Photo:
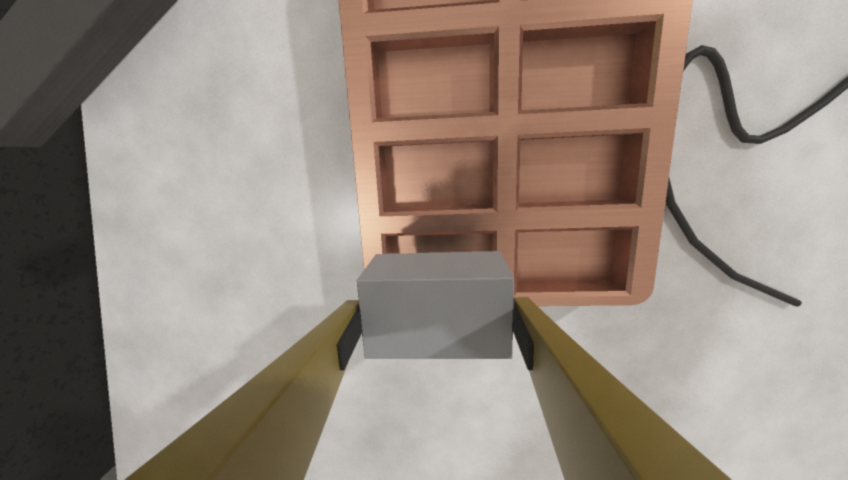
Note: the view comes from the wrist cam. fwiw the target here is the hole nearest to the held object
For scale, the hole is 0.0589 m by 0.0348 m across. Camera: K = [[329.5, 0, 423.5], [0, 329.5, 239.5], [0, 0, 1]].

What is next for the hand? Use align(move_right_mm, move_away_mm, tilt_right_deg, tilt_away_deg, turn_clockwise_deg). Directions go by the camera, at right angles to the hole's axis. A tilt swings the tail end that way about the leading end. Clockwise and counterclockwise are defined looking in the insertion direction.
align(0.0, -0.2, 0, 0, 0)
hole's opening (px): (439, 266)
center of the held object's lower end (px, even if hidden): (438, 285)
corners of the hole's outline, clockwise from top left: (384, 237), (493, 234), (492, 294), (389, 295)
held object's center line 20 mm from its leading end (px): (436, 304)
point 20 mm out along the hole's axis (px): (438, 279)
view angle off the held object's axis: 22°
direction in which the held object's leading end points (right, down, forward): [0.07, -0.25, 0.97]
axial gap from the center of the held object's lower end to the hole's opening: 0.0280 m
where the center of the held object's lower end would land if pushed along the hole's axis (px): (439, 266)
